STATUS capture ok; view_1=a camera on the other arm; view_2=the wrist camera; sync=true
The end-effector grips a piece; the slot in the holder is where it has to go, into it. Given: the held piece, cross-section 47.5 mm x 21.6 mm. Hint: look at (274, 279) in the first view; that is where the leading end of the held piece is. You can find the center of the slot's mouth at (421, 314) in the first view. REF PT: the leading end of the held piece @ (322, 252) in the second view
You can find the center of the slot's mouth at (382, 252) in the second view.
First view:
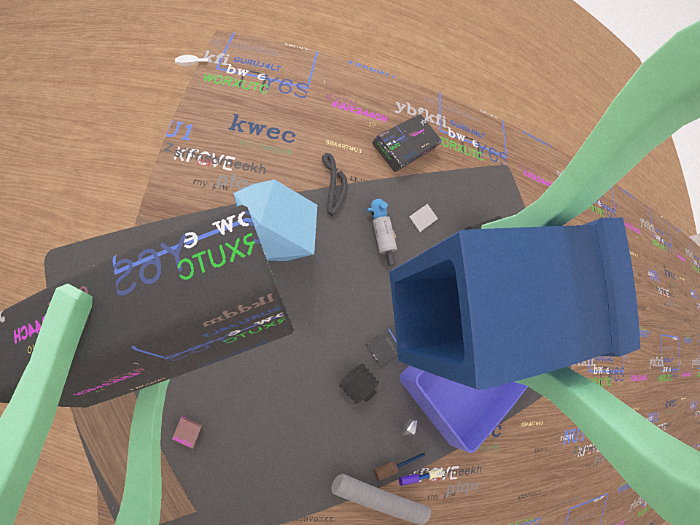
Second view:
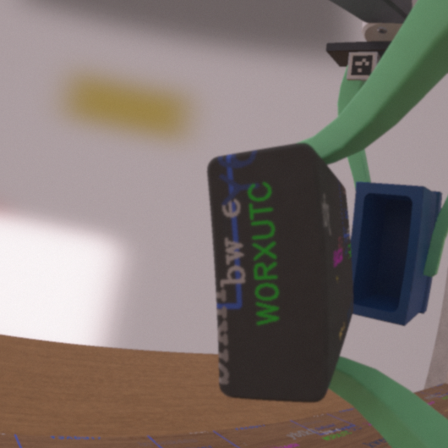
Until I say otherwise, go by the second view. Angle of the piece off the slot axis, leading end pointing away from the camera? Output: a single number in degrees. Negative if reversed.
16
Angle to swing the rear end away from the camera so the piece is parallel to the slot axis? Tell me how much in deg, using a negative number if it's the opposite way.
16
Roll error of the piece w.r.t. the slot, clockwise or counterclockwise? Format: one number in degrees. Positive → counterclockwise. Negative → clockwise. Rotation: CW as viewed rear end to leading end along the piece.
12
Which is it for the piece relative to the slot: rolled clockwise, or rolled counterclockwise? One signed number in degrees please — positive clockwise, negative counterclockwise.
-12
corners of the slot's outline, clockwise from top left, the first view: (393, 282), (453, 256), (465, 365), (400, 350)
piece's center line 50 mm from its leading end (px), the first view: (109, 343)
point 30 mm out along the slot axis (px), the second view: (361, 255)
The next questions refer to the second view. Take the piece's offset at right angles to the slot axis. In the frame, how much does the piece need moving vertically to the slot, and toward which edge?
2.5 mm, toward the bottom edge
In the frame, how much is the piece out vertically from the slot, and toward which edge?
2.5 mm, toward the top edge
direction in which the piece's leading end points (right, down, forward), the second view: [0.57, 0.04, 0.82]
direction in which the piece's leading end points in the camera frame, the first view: [0.91, -0.35, 0.21]
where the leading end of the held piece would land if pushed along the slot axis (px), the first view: (415, 268)
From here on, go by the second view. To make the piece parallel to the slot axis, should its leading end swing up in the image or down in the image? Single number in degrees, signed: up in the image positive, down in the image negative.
-3
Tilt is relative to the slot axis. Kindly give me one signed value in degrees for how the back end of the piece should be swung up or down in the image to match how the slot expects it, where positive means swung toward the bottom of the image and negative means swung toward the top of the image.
-3°
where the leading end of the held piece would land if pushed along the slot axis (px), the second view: (355, 249)
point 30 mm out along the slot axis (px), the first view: (308, 326)
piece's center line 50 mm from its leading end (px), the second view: (297, 264)
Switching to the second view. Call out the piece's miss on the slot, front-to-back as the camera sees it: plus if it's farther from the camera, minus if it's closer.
+12.3 mm
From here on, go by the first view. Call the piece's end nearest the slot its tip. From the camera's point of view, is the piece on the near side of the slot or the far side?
The far side.
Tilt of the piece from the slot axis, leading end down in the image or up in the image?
up
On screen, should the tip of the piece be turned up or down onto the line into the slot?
down
